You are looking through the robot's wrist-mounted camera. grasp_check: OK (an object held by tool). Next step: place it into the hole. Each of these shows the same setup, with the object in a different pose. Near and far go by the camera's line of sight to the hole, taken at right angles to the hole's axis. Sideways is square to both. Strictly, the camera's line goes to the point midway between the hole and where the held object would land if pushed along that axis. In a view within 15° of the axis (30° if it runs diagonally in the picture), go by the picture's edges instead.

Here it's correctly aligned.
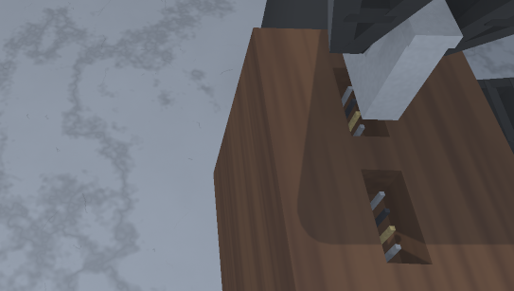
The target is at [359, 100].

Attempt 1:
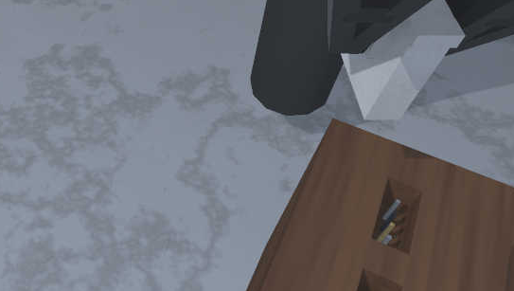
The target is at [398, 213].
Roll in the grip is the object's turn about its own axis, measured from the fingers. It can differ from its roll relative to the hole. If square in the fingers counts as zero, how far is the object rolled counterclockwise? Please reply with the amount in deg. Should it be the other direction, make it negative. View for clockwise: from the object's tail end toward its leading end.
2
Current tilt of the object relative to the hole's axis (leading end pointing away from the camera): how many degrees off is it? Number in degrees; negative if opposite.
6
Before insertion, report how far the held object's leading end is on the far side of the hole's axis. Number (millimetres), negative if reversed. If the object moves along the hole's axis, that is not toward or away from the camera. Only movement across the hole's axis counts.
4.2
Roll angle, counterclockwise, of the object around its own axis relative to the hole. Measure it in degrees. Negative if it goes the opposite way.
29
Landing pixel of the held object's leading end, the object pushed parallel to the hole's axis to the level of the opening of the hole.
[328, 156]

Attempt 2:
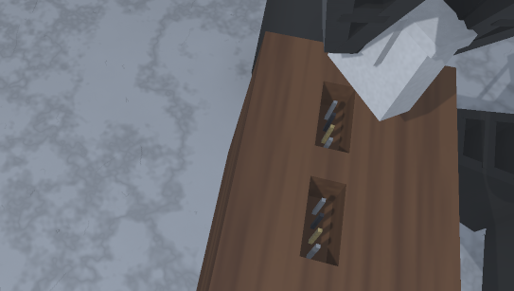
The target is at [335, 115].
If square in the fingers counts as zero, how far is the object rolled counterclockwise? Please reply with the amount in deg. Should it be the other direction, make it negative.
23
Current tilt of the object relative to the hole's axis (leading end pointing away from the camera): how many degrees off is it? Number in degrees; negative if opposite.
0
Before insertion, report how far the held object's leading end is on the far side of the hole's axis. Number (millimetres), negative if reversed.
-1.9
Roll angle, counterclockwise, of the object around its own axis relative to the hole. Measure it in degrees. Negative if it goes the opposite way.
38
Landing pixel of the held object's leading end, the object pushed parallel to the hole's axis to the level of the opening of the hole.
[339, 125]

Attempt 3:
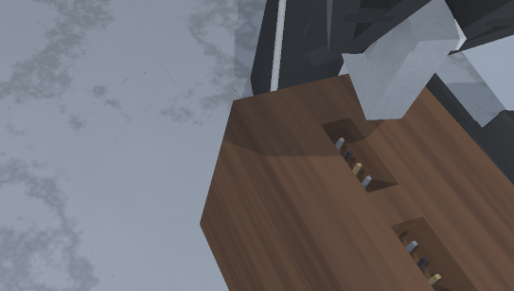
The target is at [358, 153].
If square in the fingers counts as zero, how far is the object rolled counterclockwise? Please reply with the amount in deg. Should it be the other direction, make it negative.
5
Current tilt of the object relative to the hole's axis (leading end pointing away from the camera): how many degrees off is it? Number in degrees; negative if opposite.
3
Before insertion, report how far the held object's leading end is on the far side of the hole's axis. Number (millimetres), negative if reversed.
3.4
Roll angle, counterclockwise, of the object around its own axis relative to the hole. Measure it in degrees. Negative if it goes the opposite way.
-15
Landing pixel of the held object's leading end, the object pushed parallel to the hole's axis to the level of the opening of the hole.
[342, 130]

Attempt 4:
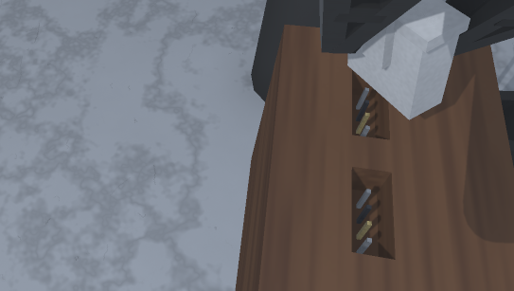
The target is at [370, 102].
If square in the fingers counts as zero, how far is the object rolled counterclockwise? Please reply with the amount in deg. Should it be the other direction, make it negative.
25
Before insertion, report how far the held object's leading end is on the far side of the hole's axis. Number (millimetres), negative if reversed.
-2.1
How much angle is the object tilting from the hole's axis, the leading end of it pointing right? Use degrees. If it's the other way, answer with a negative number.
13
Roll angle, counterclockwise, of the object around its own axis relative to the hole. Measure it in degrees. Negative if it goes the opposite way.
36
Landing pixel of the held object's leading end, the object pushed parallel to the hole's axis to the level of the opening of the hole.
[374, 114]

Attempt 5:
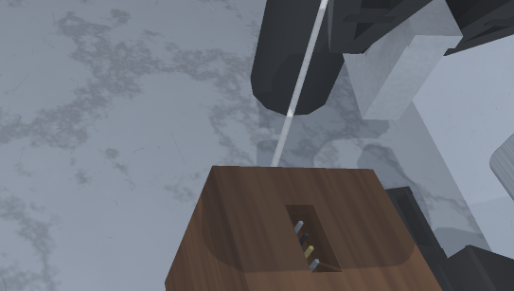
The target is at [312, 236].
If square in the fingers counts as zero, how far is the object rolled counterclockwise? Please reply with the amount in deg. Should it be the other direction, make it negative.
0
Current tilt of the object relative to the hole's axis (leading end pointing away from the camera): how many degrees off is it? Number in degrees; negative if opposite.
11
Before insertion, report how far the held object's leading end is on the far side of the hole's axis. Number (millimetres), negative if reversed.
7.8
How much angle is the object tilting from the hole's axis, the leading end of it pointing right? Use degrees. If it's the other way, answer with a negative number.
2
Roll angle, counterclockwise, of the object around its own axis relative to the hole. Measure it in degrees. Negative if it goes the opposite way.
-8
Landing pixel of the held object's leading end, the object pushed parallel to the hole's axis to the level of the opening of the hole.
[297, 195]

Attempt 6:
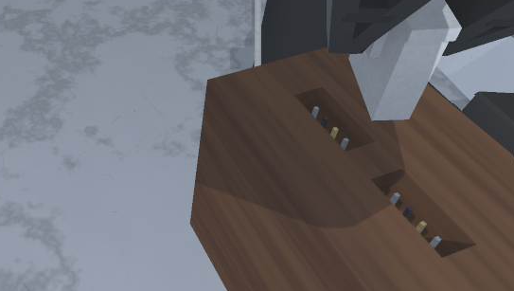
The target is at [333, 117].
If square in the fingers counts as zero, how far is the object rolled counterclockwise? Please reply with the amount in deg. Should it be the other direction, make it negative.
0
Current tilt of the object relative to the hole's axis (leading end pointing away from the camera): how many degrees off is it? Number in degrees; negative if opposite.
3
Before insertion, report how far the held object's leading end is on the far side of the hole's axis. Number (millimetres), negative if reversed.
-0.2
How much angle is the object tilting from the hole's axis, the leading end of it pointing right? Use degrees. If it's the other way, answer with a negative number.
1
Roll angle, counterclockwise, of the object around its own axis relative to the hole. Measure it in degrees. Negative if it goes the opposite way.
-22
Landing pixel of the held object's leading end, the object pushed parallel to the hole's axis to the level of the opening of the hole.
[359, 126]

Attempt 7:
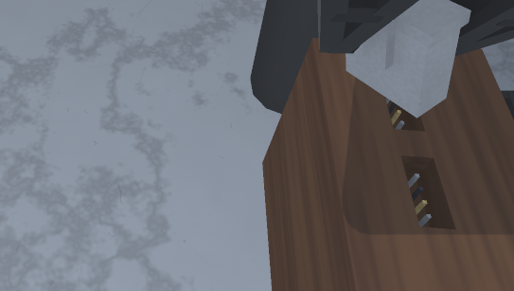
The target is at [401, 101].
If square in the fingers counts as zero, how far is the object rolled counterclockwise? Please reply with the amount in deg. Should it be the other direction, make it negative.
30
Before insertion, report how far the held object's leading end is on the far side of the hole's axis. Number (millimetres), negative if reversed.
-19.4
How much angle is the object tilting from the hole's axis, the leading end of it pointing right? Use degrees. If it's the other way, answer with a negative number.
17
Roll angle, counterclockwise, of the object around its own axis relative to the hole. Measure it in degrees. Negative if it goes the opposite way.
34
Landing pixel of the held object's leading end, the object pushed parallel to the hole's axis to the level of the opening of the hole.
[350, 152]
